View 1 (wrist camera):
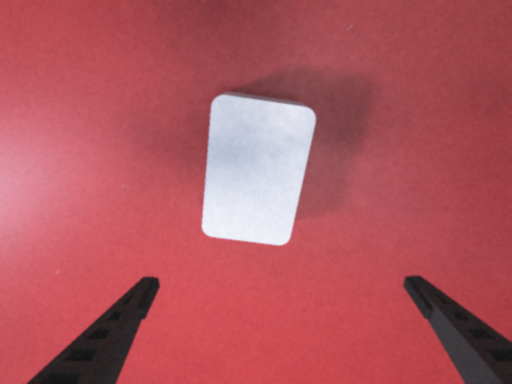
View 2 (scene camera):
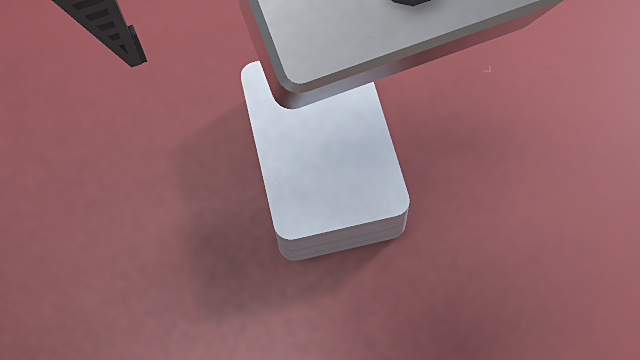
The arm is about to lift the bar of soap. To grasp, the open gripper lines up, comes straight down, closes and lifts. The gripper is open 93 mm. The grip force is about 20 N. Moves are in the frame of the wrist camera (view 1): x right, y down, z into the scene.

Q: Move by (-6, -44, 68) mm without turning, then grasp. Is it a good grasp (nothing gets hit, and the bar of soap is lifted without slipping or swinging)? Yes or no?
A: Yes
